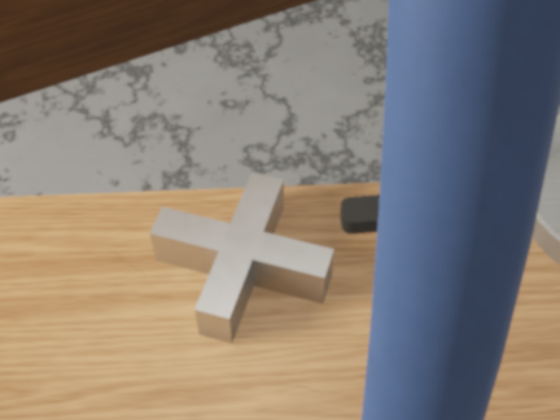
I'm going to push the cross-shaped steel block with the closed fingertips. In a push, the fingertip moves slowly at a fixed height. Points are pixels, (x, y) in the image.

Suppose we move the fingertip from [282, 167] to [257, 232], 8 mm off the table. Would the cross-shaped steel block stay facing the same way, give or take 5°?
Yes
